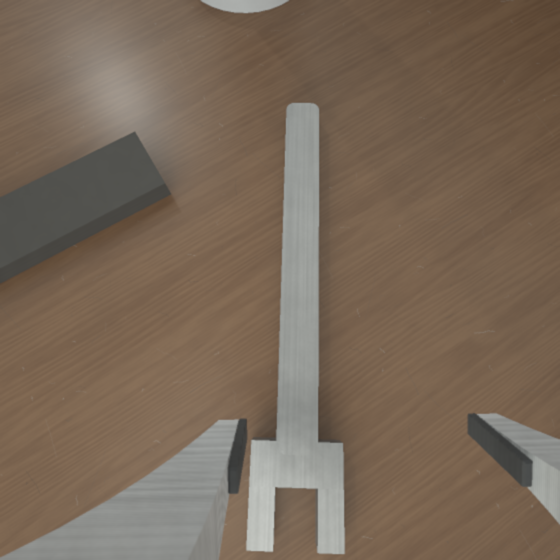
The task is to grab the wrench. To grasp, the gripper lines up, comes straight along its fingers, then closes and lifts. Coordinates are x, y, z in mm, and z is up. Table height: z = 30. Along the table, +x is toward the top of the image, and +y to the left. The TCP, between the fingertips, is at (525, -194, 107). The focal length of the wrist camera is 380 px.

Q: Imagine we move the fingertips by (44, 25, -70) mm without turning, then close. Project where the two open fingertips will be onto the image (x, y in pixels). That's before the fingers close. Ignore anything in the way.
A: (209, 315) and (334, 312)

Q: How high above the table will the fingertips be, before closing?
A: 7 mm

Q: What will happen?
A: It's held firmly, and lifts cleanly.

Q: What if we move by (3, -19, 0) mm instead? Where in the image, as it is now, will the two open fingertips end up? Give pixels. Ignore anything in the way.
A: (315, 418) and (533, 413)

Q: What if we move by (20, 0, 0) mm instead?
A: (248, 356) and (457, 351)

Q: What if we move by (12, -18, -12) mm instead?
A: (310, 384) and (503, 380)

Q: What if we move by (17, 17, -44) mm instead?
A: (215, 372) and (368, 368)

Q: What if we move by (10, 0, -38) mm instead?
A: (256, 389) and (415, 385)

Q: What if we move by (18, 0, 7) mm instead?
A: (246, 361) and (470, 356)
